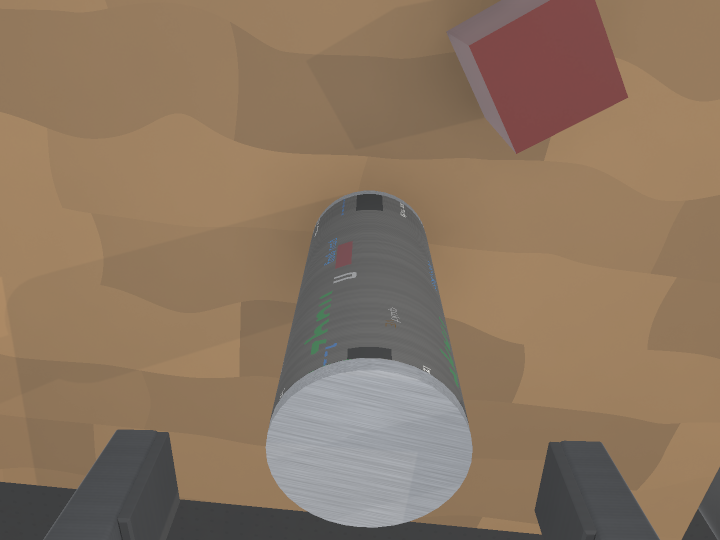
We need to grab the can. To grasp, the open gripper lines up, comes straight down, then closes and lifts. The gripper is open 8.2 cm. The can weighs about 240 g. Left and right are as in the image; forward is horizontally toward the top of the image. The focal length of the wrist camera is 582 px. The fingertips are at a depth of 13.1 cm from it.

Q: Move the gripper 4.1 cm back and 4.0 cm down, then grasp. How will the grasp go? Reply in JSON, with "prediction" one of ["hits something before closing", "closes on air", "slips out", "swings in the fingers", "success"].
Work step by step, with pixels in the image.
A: Open fingertips: [231, 470] and [489, 476]
Their height above the table: 11.0 cm
Way in: clear.
The fingers overlap it by 2.4 cm from their tips.
They meet a corner or a slope.
That's too steep for friction to hold.
Answer: {"prediction": "slips out"}

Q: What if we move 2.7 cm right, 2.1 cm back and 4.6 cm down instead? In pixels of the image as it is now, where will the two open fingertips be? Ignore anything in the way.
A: [316, 407] and [579, 414]

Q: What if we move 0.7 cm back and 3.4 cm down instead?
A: [215, 396] and [505, 403]

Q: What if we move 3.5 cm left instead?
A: [19, 465] and [383, 474]

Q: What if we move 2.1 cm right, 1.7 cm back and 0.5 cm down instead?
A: [277, 506] and [613, 515]

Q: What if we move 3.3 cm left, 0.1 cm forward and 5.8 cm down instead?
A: [126, 326] and [387, 333]

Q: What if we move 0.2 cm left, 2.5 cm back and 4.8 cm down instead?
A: [226, 414] and [485, 420]

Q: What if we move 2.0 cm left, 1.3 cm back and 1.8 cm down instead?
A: [126, 452] and [440, 460]
